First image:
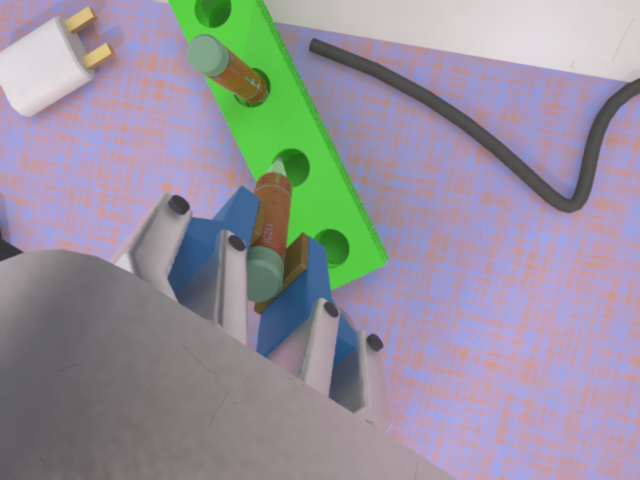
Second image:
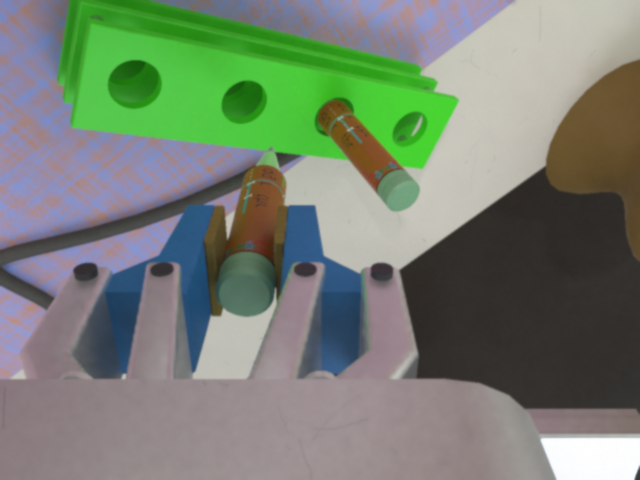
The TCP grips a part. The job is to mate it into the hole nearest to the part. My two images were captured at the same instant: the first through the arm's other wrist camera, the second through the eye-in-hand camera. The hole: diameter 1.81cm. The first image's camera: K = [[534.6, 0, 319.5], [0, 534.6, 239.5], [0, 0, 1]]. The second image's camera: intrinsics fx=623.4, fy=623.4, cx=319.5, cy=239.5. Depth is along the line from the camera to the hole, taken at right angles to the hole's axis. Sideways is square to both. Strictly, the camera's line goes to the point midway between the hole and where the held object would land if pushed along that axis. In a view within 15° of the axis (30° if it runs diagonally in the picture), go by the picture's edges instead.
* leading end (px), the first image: [279, 158]
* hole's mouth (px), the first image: [290, 167]
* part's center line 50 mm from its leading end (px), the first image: [269, 214]
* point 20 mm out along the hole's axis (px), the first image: [279, 164]
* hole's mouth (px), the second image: [244, 102]
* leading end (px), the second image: [271, 148]
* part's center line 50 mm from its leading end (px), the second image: [259, 214]
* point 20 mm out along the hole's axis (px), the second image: [263, 129]
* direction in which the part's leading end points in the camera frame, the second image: [0.00, -0.50, 0.87]
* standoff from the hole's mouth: 28.2 mm
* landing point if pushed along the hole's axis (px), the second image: [244, 108]
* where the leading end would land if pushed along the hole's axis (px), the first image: [294, 164]
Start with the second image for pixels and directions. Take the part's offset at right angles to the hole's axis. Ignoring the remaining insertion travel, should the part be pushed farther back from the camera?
No.
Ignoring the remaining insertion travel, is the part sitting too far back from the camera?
Yes.
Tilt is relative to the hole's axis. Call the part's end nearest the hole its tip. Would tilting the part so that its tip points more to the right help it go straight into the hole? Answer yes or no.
no
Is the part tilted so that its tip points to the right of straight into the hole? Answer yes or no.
yes
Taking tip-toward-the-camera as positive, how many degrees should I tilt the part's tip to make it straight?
23.7 degrees
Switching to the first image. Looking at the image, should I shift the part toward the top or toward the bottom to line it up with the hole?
Shift it toward the bottom of the image.
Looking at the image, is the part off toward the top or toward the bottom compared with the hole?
It's off toward the top of the image.
